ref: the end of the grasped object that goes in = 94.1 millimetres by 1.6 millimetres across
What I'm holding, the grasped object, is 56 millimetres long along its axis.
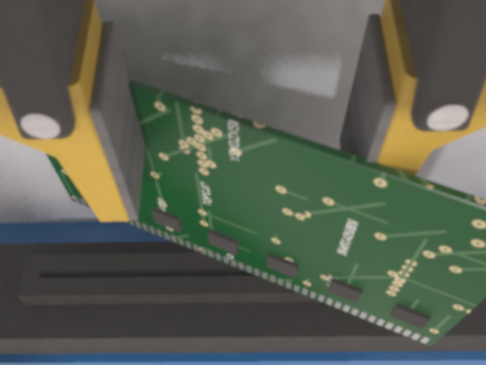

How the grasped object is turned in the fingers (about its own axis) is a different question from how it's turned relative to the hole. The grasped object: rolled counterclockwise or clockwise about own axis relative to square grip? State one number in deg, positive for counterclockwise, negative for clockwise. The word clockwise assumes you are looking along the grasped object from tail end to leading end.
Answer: -24

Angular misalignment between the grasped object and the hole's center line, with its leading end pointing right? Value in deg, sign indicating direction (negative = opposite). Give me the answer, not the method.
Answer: 0

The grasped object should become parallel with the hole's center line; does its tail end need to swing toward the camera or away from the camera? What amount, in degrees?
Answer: away, 1 degree

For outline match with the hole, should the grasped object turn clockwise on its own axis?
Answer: no

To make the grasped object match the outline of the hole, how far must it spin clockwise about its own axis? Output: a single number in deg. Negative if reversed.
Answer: -24

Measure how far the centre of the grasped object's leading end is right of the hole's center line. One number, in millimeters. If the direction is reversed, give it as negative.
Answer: 3

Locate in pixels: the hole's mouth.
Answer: [227, 272]

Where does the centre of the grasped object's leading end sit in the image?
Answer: [238, 265]

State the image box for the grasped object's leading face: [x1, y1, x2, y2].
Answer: [80, 199, 422, 342]

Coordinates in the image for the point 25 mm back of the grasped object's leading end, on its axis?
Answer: [236, 215]

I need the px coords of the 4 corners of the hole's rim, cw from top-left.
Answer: [48, 271], [410, 266], [411, 274], [47, 278]

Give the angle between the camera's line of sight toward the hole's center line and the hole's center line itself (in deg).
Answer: 24 degrees

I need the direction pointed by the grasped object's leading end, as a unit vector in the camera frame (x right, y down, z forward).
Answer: [0.04, 0.46, 0.89]

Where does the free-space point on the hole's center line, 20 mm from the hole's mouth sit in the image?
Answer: [224, 235]

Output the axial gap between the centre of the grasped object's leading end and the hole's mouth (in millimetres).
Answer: 4 mm

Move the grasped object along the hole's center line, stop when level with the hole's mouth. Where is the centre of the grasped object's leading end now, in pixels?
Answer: [239, 272]

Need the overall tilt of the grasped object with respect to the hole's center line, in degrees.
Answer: 1 degree
